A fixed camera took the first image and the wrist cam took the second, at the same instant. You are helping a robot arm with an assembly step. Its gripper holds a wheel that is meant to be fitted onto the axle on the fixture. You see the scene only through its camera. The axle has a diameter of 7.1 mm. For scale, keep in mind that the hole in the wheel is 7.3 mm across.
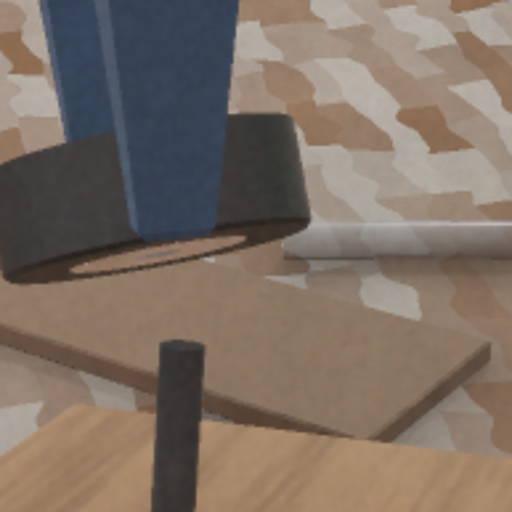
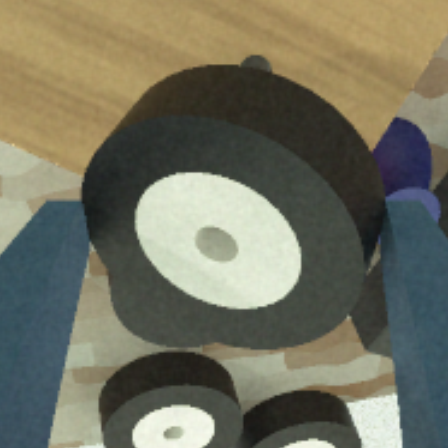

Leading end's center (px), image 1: (157, 255)
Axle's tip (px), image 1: (182, 345)
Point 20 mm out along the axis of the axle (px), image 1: (190, 215)
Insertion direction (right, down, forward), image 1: [-0.05, 0.96, 0.29]
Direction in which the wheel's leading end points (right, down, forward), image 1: [0.18, 0.98, 0.02]
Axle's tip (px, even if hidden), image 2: (251, 127)
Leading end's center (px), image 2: (249, 184)
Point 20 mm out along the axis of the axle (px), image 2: (248, 176)
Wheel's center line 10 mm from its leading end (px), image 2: (229, 220)
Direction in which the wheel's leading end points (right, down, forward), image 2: [0.32, -0.65, 0.69]
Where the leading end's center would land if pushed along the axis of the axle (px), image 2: (251, 150)
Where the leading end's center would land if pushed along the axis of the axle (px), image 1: (152, 344)
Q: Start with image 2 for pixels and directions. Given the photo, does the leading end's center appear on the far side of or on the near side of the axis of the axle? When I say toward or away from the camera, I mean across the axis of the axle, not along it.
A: Far side
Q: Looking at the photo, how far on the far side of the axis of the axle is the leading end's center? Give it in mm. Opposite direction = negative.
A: +4.6
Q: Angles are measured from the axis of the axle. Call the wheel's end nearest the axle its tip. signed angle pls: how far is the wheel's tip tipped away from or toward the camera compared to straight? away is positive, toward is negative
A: -12°
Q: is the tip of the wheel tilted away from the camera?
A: no
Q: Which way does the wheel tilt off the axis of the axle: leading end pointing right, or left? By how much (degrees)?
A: Right, 17°
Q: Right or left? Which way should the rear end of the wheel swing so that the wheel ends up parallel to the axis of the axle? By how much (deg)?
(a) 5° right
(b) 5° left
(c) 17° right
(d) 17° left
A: c
